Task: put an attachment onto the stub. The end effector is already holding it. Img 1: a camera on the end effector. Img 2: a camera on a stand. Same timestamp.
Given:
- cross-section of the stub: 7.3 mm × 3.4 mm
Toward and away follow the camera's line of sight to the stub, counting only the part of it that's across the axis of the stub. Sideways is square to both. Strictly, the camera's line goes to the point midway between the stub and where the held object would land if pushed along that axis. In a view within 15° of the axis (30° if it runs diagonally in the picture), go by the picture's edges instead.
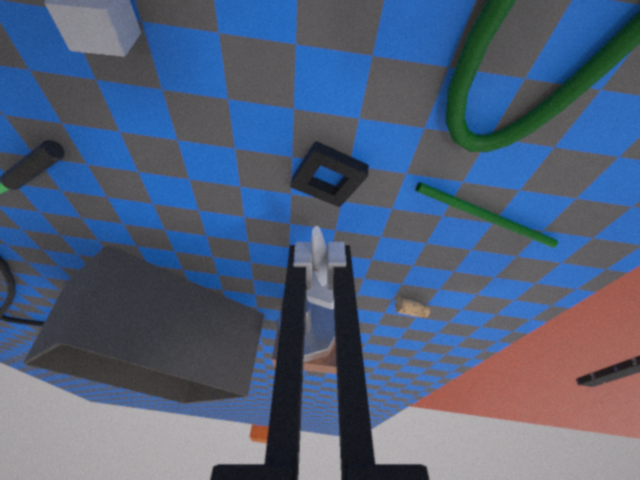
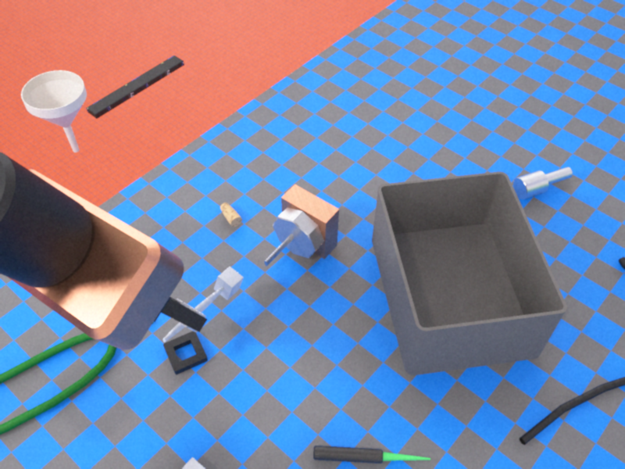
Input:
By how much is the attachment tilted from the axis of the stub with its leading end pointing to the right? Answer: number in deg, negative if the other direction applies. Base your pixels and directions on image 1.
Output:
4

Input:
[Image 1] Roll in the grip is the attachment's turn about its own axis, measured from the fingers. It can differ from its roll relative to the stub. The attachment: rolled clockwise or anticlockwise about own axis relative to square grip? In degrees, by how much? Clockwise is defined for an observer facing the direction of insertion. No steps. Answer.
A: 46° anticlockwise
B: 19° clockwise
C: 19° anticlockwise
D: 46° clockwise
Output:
B

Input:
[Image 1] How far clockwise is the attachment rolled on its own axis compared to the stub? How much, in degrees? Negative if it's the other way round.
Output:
13

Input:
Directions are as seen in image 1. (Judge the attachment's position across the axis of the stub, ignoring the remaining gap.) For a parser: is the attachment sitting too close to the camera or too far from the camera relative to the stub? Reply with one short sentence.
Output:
It is too close to the camera.

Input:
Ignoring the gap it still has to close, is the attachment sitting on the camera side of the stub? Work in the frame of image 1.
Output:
Yes

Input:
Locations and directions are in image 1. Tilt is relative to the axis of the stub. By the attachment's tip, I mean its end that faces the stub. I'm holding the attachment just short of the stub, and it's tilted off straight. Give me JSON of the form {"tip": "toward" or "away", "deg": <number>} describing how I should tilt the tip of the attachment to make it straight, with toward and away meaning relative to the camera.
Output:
{"tip": "toward", "deg": 10}

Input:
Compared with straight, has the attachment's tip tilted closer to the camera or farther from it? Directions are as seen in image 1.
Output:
Farther from the camera.

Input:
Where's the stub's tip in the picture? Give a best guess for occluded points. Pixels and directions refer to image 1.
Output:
(307, 306)

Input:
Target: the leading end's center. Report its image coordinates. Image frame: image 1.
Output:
(325, 290)

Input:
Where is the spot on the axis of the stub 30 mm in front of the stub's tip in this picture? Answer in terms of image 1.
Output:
(305, 285)

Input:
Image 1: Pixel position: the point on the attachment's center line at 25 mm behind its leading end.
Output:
(323, 276)

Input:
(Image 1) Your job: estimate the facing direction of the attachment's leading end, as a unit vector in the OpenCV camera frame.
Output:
[0.06, 0.38, 0.92]

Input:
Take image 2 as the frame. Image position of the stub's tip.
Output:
(265, 263)

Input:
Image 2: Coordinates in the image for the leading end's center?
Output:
(234, 278)

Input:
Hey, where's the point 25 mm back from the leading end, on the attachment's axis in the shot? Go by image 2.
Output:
(214, 296)

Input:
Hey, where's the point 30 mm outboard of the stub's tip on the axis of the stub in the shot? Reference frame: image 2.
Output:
(242, 288)

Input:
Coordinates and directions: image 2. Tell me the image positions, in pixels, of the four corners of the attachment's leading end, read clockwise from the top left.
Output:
(229, 265), (243, 277), (238, 290), (225, 279)

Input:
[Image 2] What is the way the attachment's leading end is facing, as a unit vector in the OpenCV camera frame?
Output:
[0.55, -0.52, 0.65]

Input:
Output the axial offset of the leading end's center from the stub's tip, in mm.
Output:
26.5 mm

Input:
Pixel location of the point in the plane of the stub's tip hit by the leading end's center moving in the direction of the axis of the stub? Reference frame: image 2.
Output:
(255, 256)

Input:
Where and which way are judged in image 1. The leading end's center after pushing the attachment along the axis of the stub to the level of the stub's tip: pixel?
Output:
(325, 308)

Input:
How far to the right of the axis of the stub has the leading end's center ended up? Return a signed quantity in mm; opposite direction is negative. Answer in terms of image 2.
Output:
-10.0

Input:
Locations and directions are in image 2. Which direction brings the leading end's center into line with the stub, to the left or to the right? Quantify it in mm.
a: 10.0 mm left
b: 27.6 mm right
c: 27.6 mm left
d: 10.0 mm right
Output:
d
